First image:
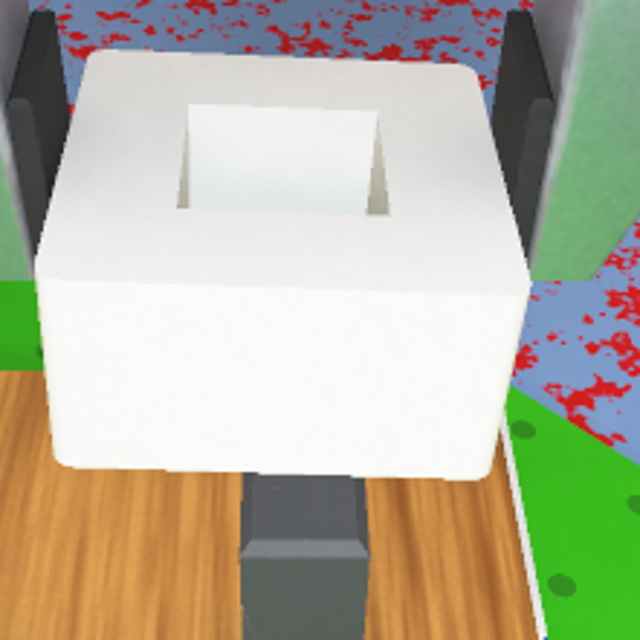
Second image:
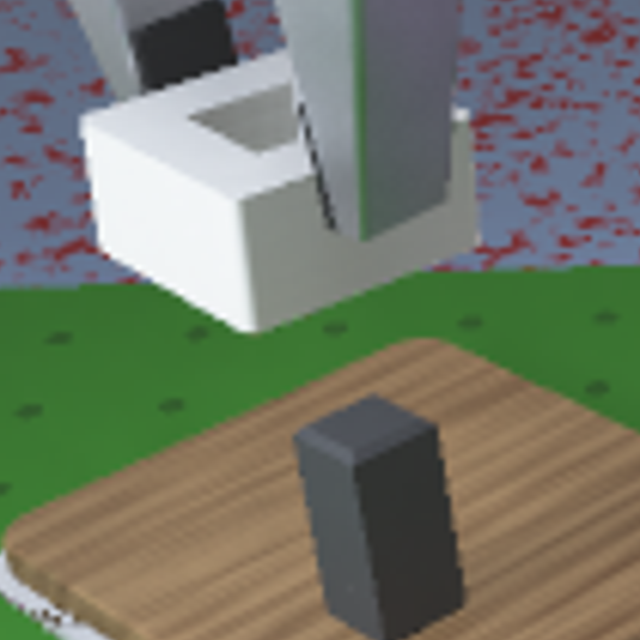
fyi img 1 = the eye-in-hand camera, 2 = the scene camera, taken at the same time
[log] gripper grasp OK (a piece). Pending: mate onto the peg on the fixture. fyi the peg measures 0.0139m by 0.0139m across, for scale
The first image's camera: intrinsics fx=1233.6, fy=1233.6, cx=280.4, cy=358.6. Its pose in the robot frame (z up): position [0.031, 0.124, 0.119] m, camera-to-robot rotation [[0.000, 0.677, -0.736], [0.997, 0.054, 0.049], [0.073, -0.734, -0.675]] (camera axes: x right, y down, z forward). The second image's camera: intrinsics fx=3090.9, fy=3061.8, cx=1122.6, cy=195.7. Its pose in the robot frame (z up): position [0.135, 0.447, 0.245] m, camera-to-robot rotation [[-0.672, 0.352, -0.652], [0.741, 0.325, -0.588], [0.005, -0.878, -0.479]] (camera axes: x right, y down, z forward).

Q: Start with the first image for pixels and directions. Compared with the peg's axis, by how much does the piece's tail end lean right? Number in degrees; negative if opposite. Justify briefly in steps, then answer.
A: Leading end at (273, 335)
10 mm back along its center line: (278, 247)
If it were straight, that would be at (273, 249)
The difference has a component of 5.2 px right
At about 11.49 px/mm, that's 5.2 / 11.49 = 0.5 mm
Its tail end leans asin(0.5 / 10) = 3° that way, so its leading end points left
So: 3

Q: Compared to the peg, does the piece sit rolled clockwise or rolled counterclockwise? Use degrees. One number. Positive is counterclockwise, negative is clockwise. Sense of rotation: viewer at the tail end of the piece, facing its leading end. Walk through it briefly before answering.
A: Across its leading end, its midline runs from (78, 329) to (467, 342)
Matched to the peg, that would run from (78, 329) to (467, 342)
So it's rolled about 0°
So: 0

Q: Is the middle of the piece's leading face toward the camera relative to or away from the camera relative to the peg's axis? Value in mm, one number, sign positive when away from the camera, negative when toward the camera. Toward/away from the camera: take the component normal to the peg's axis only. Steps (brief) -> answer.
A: The first image: leading end at (273, 335), peg at (304, 499)
The second image: leading end at (291, 247), peg at (363, 421)
Let g be the gap along the axis, d the offset away from the first image's camera, and s the offset to the right in the first image
s ≈ -3.1 mm
In the first image it looks 14.9 mm out along the axis: 0.66 g + 0.76 d + 0.01 s = 14.9
In the second image it looks -5.1 mm across the axis (right is positive): 0.87 d + 0.5 s = -5.1
Solving: g = 27.3 mm, d = -4.1 mm
So: -4.1

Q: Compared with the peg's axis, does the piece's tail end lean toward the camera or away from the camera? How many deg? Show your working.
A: Leading end at (273, 335)
10 mm back along its center line: (278, 247)
If it were straight, that would be at (273, 249)
The difference has a component of 3.0 px away from the camera
At about 7.02 px/mm, that's 3.0 / 7.02 = 0.4 mm
Its tail end leans asin(0.4 / 10) = 2° that way, so its leading end points toward the camera
So: away, 2 deg
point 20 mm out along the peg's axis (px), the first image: (306, 365)
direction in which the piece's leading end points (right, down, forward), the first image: [-0.05, 0.76, 0.64]
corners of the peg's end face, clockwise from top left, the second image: (304, 425), (373, 393), (423, 417), (353, 451)
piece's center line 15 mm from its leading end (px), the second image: (279, 144)
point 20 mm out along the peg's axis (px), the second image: (340, 292)
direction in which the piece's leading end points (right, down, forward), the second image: [-0.01, 0.90, 0.44]
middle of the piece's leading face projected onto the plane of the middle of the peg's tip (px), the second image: (325, 426)
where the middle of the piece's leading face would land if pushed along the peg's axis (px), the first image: (274, 527)
